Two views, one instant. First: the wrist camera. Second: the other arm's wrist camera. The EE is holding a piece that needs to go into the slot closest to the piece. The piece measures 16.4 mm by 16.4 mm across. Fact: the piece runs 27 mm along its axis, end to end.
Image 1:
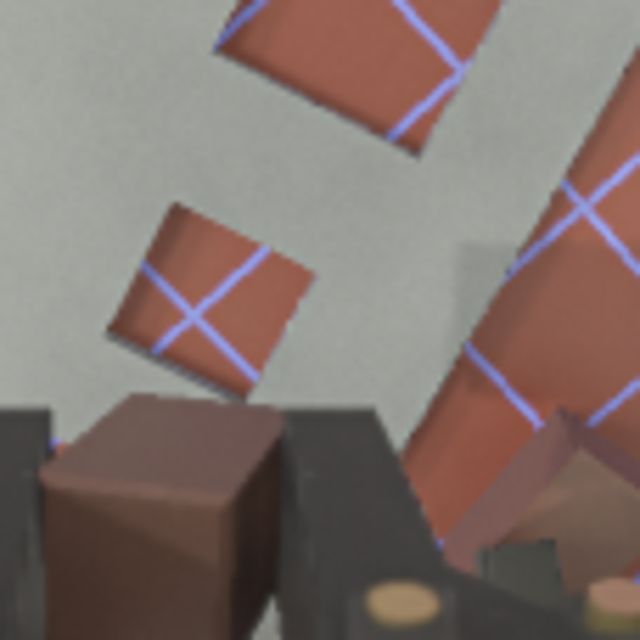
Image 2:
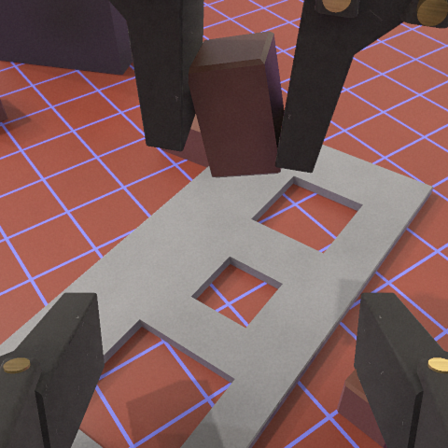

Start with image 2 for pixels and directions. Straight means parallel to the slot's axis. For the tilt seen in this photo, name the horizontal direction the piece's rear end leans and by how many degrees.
Left, 10°
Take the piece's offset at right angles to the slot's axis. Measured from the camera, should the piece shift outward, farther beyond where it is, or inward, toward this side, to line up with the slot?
Outward
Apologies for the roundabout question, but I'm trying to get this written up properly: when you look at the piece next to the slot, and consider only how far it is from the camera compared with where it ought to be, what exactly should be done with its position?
Move it farther from the camera
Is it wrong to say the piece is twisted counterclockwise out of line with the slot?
No
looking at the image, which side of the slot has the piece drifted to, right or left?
right
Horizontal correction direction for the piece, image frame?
left
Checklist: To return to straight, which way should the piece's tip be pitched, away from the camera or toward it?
The tip should be pitched 7° away from the camera.
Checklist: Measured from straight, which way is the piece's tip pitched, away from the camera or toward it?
The tip is pitched 7° toward the camera.
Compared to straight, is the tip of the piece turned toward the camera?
Yes
